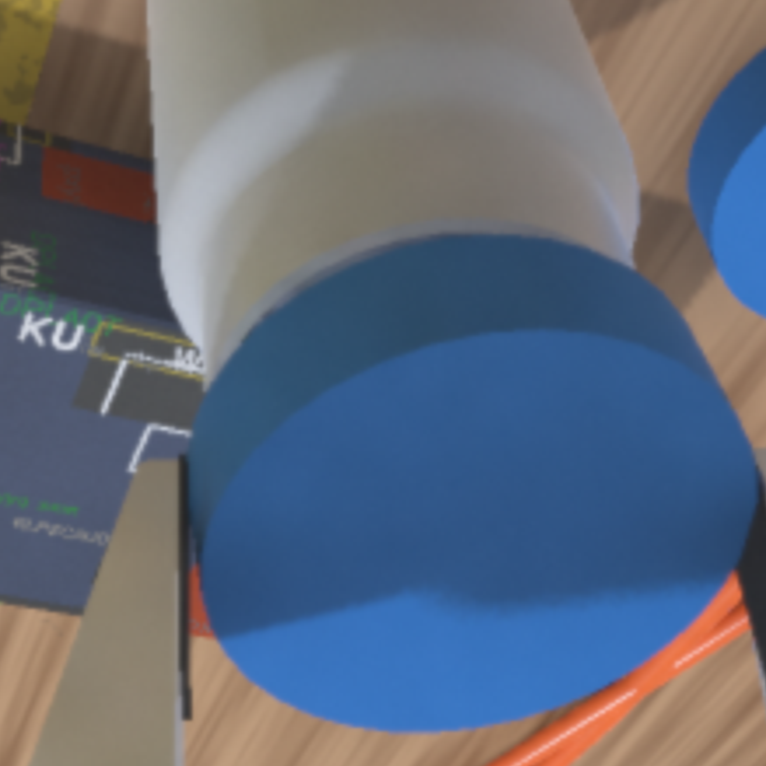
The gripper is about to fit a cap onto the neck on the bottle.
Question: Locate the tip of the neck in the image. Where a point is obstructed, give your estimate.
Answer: (435, 406)
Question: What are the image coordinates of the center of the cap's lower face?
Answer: (447, 452)
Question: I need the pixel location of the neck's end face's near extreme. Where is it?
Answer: (398, 240)
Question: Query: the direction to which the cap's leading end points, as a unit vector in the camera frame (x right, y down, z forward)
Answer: [-0.13, -0.67, 0.73]
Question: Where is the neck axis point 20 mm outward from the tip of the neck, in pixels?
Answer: (473, 579)
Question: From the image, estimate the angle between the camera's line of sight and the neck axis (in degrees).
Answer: 46
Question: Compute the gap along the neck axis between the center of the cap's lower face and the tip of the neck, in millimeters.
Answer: 6.0
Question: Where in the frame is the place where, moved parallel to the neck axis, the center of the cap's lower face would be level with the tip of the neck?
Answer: (436, 404)
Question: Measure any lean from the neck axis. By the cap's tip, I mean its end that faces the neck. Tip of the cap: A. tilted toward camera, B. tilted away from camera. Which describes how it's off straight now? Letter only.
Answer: B
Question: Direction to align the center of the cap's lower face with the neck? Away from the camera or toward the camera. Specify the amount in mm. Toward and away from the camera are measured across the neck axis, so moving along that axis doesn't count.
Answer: 0.1 mm away
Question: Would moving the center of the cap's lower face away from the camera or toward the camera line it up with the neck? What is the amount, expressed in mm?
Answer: 0.1 mm away
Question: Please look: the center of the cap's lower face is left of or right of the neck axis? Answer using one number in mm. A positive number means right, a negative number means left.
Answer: 0.2
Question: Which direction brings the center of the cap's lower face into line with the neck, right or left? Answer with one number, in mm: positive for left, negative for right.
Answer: 0.2
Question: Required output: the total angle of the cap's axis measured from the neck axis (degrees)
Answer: 5
